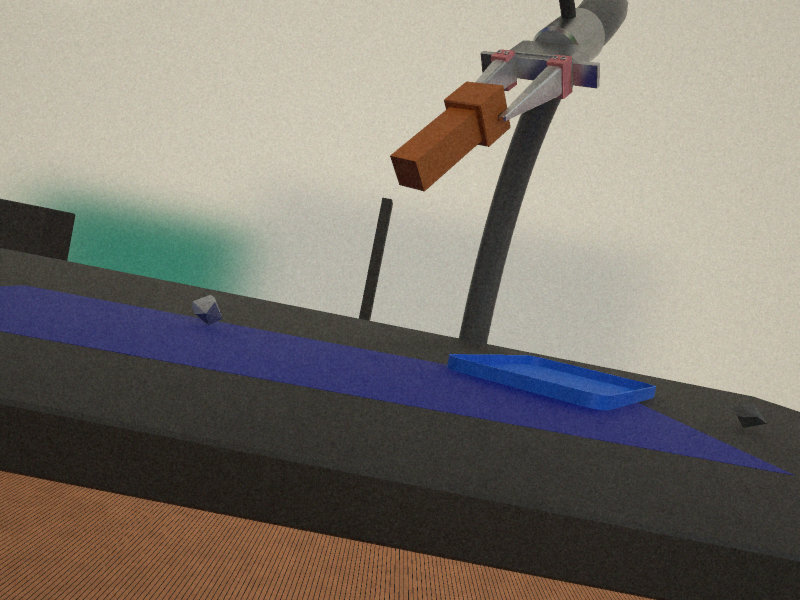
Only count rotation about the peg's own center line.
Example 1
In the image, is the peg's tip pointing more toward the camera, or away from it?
Toward

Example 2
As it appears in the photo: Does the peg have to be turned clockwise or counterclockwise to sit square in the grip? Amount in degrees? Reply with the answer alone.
3° clockwise
